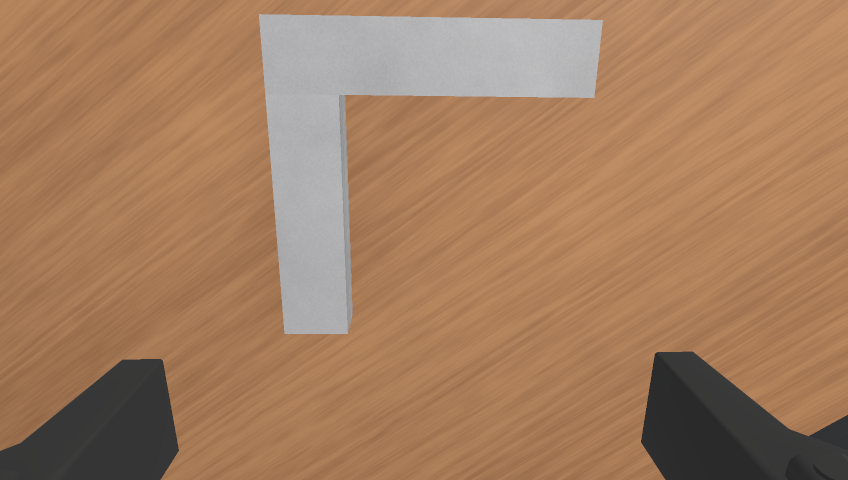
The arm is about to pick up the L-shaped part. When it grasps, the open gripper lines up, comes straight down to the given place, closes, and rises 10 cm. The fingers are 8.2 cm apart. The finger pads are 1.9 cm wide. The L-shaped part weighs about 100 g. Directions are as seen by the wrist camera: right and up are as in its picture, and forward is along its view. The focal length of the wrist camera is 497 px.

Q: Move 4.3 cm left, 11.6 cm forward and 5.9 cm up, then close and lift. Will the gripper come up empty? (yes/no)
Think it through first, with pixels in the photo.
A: Open fingertips: [210, 164] and [413, 163]
Their height above the table: 0.7 cm
Way in: clear.
The fingers overlap it by 1.2 cm from their tips.
Width at the pads: 2.6 cm
Once gripped, the pads press on it head-on.
Weight: about 100 g
Center of mass: [376, 132], 2.9 cm horizontally from the middle of where it's gripped
The pads can hold that.
Answer: no

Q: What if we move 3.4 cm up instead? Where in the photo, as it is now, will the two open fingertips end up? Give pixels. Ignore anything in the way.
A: [171, 206] and [647, 204]

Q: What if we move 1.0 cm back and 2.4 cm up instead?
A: [139, 271] and [675, 266]

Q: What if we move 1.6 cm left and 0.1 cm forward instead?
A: [80, 404] and [551, 396]

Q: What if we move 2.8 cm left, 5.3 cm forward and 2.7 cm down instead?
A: [166, 438] and [461, 433]
